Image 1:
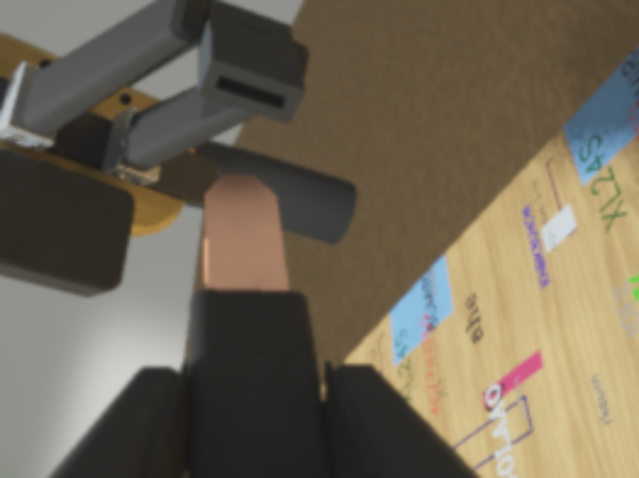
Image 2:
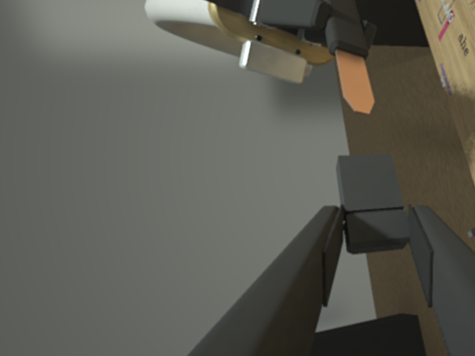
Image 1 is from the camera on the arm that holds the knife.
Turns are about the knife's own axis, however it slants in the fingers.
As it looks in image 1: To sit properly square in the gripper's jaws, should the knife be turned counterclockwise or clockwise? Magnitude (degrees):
Counterclockwise, 5.3 deg
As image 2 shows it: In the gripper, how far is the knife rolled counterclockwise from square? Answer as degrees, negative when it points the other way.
5.3
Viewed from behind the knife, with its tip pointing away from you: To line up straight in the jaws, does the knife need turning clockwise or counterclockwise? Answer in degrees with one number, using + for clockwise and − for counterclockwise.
-5.3
